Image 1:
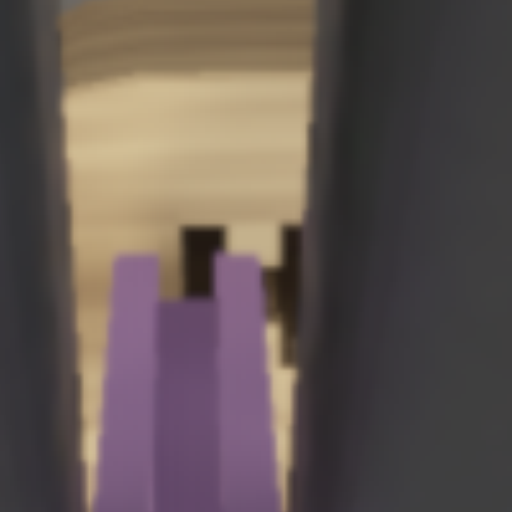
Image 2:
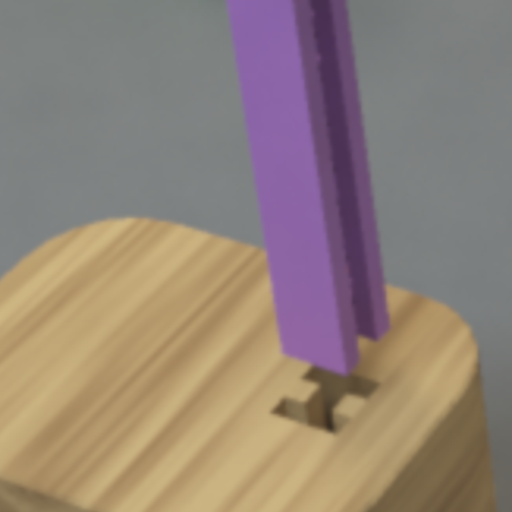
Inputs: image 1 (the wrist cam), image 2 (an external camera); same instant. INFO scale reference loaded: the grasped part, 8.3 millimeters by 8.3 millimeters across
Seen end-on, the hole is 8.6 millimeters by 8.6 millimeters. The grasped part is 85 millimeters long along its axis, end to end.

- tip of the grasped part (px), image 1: (186, 324)
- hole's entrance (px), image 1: (254, 297)
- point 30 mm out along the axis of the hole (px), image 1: (264, 427)
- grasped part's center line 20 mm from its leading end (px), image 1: (186, 411)
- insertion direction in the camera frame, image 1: [0.00, -0.39, 0.92]
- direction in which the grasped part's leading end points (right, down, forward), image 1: [0.00, -0.39, 0.92]
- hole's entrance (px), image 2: (325, 398)
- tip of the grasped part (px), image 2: (337, 344)
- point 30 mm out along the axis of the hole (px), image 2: (290, 161)
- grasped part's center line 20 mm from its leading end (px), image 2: (314, 188)
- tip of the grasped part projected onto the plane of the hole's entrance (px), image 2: (341, 372)
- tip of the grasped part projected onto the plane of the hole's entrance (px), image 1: (186, 309)
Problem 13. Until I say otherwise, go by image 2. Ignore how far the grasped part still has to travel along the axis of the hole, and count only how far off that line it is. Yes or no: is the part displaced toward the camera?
No
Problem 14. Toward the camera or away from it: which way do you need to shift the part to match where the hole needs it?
Toward
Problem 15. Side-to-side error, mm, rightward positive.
2.0 mm
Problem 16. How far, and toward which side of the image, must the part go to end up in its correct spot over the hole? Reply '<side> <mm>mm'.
left 2.0mm
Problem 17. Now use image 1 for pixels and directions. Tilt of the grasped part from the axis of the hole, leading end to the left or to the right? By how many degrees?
0 deg
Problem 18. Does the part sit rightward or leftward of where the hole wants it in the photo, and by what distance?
Leftward, 4.0 mm
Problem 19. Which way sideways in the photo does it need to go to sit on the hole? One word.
right
